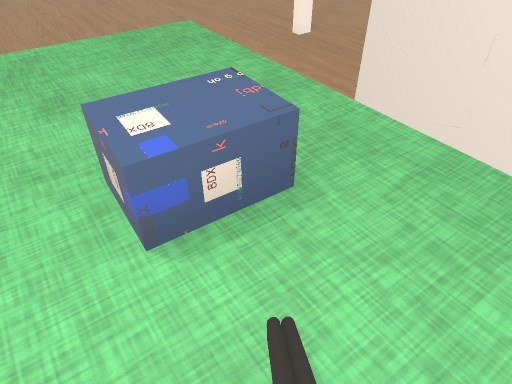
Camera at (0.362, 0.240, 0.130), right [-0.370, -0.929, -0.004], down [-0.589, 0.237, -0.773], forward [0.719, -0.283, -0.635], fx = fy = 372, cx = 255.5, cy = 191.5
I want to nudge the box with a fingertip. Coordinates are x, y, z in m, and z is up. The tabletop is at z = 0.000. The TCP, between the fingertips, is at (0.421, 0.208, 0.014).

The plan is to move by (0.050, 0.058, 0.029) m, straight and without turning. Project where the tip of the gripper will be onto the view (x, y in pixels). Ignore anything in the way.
(67, 217)

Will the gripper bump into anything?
No
